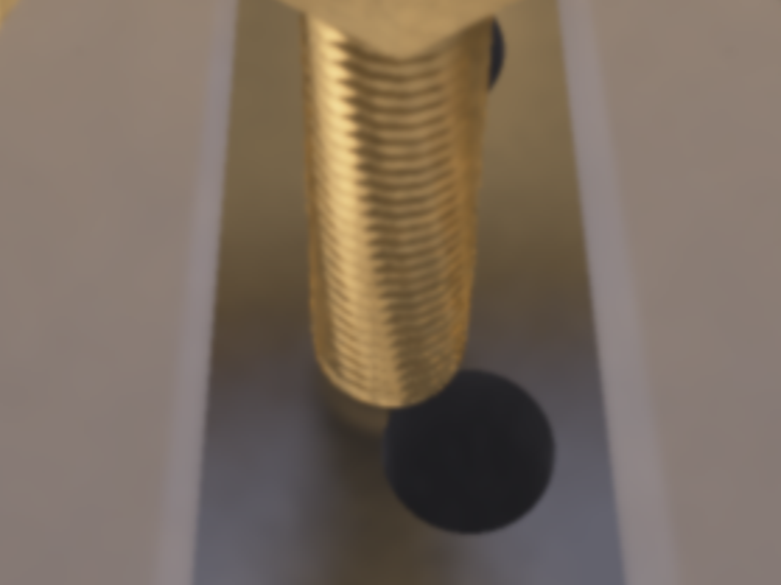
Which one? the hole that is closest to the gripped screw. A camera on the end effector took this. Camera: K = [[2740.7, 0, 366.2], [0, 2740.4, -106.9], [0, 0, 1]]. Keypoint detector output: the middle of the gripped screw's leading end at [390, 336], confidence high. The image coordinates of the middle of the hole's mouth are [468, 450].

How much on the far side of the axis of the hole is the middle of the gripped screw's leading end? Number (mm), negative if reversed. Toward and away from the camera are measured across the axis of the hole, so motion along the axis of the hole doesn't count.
8.2
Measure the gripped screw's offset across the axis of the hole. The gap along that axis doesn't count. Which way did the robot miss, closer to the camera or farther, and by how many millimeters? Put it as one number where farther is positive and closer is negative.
+8.2 mm
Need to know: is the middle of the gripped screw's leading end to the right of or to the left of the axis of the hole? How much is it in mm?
Left, 6.3 mm
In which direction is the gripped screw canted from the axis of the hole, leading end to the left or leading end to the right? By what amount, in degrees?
0.0°
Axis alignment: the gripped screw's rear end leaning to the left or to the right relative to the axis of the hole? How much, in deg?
0.0°
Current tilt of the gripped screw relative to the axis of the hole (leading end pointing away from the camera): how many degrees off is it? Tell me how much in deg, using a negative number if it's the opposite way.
0.0
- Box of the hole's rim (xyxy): [381, 369, 555, 534]
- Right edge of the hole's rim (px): [555, 455]
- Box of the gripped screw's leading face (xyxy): [315, 268, 465, 407]
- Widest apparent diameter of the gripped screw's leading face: 151 px
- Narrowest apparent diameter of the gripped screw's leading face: 139 px
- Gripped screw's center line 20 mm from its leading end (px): [392, 221]
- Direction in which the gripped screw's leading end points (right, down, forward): [0.00, 0.54, 0.84]
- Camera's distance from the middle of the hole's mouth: 21.0 cm
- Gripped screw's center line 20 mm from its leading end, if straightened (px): [392, 221]
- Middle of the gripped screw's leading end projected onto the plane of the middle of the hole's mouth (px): [390, 344]
